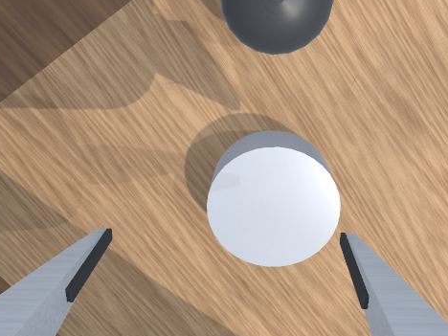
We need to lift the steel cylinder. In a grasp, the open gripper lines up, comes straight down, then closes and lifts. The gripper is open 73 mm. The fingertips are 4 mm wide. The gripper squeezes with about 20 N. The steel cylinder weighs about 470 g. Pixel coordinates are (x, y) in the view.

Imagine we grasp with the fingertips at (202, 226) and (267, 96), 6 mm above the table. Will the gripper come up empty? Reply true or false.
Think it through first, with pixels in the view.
Way in: clear.
The fingers overlap it by 16 mm from their tips.
They meet a corner or a slope.
That's too steep for friction to hold.
Answer: true
